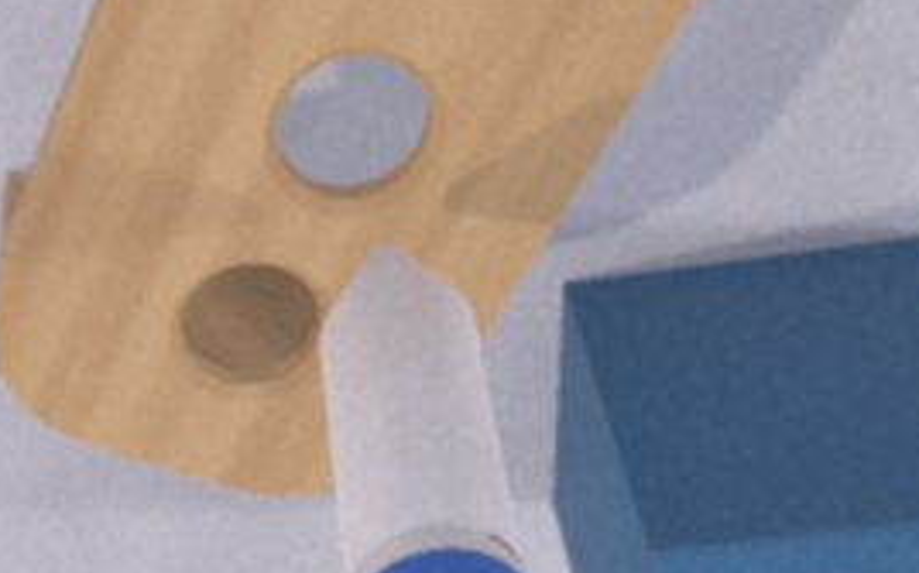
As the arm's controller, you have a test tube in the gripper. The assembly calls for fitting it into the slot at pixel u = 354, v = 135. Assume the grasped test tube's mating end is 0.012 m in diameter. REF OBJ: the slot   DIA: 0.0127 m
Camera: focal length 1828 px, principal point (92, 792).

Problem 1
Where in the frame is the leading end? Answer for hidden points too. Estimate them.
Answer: (384, 259)
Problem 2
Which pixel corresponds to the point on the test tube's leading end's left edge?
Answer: (366, 263)
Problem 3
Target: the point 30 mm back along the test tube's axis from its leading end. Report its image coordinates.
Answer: (421, 499)
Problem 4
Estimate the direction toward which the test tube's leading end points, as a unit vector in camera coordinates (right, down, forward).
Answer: [0.01, -0.76, 0.65]
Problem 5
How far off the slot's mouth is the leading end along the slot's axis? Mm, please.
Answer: 6.4 mm
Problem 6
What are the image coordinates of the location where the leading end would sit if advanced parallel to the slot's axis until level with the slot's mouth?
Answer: (376, 217)
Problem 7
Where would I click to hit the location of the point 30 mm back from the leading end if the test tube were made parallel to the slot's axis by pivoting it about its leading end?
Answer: (432, 490)
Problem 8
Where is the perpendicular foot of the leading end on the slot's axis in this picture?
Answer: (362, 176)
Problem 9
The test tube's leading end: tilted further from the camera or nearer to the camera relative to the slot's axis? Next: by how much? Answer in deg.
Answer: nearer, 1 deg
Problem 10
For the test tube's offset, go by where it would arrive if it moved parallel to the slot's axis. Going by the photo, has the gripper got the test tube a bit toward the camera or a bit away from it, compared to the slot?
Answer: A bit away from the camera, 7.9 mm.
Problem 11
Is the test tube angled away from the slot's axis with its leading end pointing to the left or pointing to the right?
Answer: right
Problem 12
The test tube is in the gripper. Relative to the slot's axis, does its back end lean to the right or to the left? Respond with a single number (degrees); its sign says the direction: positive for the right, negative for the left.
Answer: -2
